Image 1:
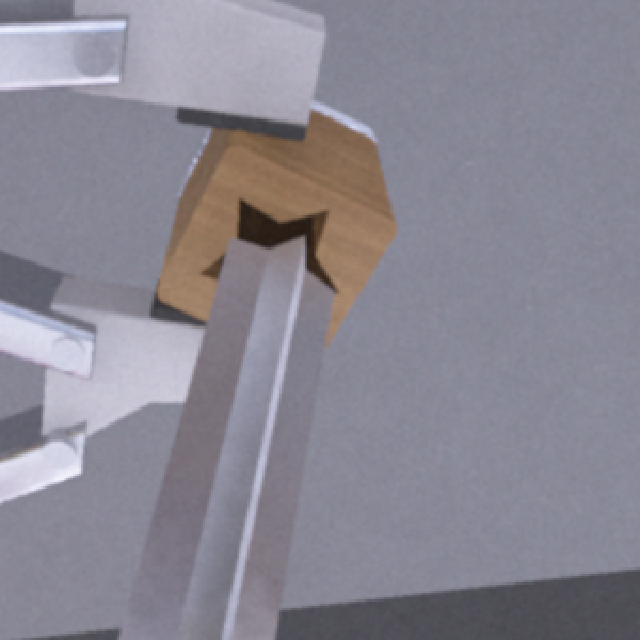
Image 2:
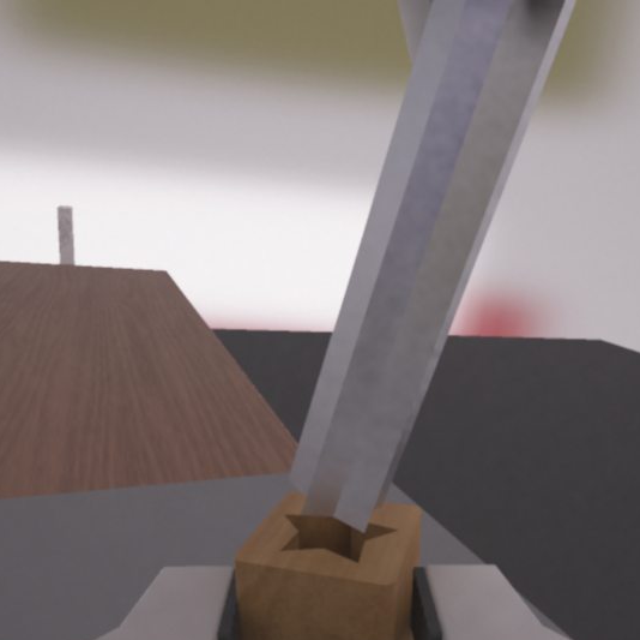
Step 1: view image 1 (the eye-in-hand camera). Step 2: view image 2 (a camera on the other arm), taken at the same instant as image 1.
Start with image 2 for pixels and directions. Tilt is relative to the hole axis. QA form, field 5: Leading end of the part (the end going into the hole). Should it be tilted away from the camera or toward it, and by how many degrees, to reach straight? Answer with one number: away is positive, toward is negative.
-5°

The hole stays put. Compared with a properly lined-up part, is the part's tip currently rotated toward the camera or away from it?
The tip is rotated 5° away from the camera.

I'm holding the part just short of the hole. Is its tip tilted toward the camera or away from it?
Away from the camera.

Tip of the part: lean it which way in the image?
Right

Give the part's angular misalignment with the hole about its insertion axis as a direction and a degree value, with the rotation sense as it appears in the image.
anticlockwise 15 deg

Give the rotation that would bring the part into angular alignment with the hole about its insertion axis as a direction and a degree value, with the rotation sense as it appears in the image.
clockwise 15 deg
